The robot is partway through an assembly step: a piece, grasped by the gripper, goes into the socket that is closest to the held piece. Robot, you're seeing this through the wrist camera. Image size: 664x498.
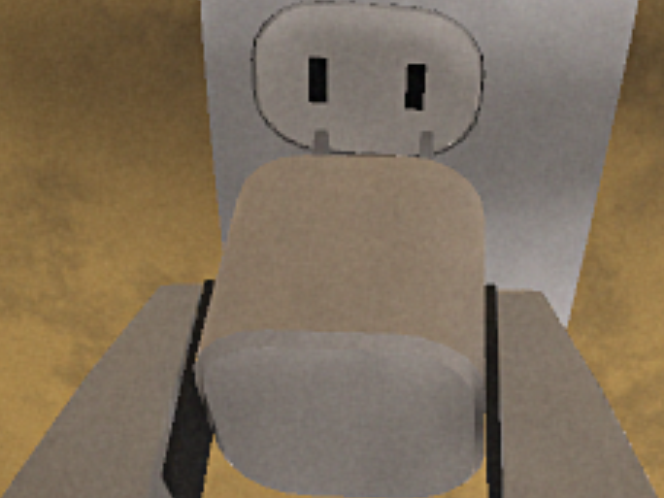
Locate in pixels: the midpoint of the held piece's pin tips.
[375, 148]

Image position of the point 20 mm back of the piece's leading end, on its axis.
[361, 266]

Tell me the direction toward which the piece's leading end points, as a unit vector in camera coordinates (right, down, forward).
[-0.01, -0.56, 0.83]

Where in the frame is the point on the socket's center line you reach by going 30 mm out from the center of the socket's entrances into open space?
[343, 247]

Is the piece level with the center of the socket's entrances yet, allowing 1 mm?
No

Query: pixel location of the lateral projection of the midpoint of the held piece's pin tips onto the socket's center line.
[359, 133]

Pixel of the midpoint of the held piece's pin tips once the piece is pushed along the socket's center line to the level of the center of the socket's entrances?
[381, 99]

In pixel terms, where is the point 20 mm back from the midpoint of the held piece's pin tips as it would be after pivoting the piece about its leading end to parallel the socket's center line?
[362, 265]

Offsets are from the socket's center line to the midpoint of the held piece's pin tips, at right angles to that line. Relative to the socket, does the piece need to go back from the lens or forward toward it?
Forward toward the lens, 2.1 mm.

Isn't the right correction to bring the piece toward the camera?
Yes

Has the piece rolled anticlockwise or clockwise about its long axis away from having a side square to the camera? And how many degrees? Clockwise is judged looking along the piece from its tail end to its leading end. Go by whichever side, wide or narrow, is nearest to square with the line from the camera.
9.0 degrees anticlockwise

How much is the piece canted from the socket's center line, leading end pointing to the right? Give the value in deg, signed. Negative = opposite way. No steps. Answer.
0.5

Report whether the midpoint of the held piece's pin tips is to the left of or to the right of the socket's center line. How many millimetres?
2.2 mm right

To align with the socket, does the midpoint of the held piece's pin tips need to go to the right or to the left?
Left

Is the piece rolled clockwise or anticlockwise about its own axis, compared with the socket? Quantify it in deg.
4.9 degrees anticlockwise

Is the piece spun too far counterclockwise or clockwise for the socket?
Counterclockwise

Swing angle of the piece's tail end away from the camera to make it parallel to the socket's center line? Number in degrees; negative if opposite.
-0.5
